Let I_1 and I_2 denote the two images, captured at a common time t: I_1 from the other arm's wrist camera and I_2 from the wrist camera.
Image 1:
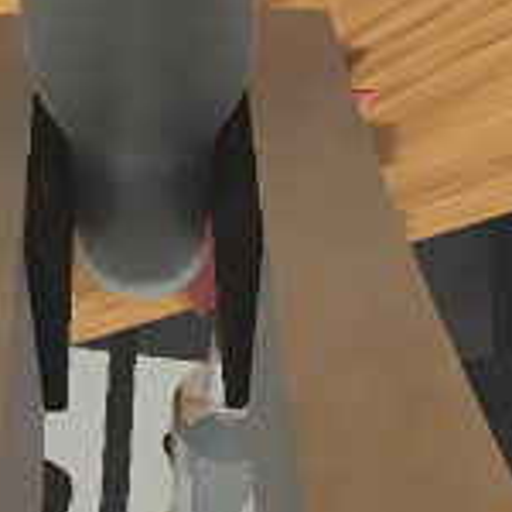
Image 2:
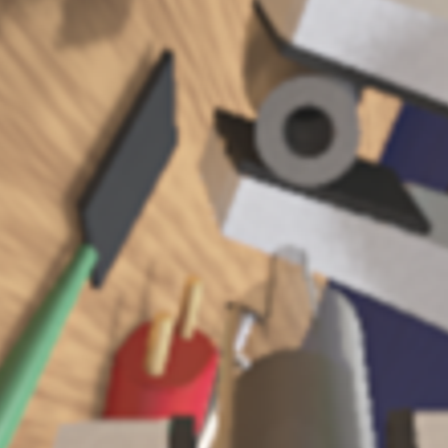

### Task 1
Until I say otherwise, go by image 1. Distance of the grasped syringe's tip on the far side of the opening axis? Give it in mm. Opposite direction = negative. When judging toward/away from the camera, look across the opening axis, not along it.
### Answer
0

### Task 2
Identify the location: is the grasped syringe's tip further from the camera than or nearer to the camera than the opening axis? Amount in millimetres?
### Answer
0 mm

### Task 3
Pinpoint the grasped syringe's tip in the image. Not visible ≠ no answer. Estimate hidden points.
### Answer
(233, 335)

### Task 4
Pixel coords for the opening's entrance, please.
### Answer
(143, 238)

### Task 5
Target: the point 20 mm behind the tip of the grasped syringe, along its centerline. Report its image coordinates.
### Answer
(225, 418)

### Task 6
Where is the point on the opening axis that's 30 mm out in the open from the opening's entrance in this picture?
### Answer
(145, 387)

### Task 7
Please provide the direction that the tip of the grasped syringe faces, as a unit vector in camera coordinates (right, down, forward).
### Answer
[-0.01, -0.55, -0.84]

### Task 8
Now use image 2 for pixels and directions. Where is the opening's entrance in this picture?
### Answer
(308, 132)

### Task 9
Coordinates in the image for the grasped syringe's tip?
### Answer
(289, 265)

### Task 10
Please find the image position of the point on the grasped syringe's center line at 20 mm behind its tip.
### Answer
(291, 352)

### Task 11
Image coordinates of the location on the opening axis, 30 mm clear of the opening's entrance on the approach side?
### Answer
(316, 229)

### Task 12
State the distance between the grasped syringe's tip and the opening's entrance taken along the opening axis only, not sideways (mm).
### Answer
16

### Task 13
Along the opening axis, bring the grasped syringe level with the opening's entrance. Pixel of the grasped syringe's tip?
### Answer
(287, 210)

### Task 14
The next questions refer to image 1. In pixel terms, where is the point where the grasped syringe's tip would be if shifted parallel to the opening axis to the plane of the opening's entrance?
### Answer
(244, 246)

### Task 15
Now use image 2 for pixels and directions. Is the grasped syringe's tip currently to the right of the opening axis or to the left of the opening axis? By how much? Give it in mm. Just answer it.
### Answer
3 mm left
